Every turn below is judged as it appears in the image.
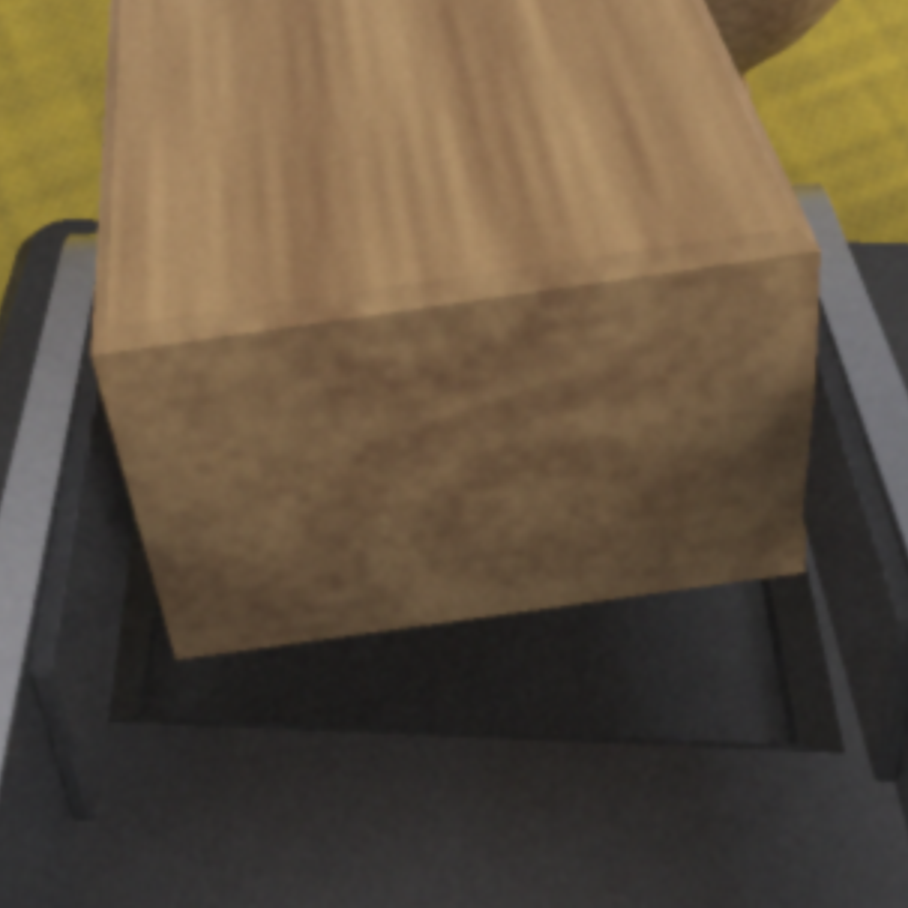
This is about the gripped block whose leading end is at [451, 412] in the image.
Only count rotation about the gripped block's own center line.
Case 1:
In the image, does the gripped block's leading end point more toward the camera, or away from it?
Away
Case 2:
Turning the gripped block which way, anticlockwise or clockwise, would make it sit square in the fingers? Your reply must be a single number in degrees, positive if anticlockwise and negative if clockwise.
-4
